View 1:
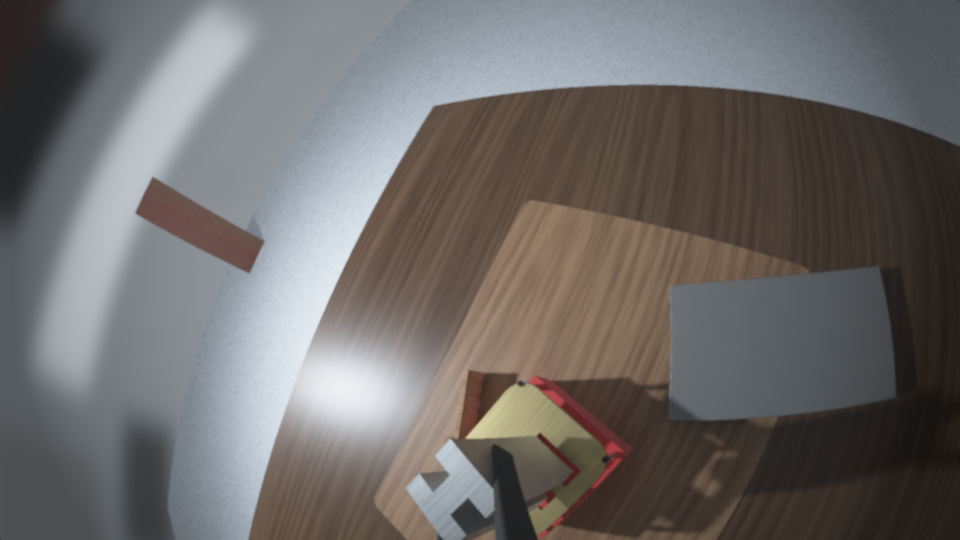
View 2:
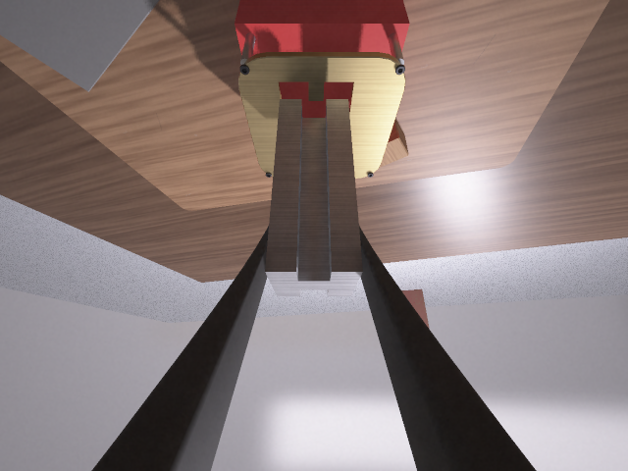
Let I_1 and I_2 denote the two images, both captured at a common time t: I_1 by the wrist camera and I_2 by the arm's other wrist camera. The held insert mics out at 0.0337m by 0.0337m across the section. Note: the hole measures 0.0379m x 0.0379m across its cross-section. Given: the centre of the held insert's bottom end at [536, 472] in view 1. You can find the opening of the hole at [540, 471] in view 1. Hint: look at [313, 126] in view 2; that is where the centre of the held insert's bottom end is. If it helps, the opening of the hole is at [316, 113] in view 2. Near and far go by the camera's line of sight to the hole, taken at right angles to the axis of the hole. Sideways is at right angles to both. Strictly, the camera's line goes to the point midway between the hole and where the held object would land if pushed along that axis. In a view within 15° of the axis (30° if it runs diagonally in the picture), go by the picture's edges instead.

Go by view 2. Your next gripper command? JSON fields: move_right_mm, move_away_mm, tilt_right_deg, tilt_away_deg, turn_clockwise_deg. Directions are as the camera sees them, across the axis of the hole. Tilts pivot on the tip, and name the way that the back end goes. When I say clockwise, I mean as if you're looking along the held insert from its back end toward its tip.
{"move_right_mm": 1.1, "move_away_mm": -0.2, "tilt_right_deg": 0, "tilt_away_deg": 0, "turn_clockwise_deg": 0}
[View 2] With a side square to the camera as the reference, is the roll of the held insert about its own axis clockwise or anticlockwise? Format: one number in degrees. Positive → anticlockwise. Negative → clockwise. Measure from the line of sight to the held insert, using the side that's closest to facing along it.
0
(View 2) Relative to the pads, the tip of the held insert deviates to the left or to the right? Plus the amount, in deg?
0°
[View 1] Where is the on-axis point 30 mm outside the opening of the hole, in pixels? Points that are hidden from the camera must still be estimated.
[521, 478]
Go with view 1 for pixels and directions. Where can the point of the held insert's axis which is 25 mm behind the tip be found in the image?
[518, 477]
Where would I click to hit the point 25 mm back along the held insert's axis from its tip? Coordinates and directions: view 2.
[313, 162]
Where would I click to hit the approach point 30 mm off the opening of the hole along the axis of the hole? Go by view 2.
[316, 154]
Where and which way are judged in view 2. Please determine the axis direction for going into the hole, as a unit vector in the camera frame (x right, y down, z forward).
[0.00, -0.89, 0.45]
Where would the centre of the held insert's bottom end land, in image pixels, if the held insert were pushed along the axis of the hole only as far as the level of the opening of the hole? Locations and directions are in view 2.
[313, 114]
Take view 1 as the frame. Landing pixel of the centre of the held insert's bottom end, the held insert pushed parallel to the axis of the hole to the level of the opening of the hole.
[541, 470]
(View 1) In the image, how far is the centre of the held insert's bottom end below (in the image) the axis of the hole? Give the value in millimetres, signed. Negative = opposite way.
-0.7
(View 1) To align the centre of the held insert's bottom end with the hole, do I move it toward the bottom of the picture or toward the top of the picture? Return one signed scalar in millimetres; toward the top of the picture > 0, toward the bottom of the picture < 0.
-0.7
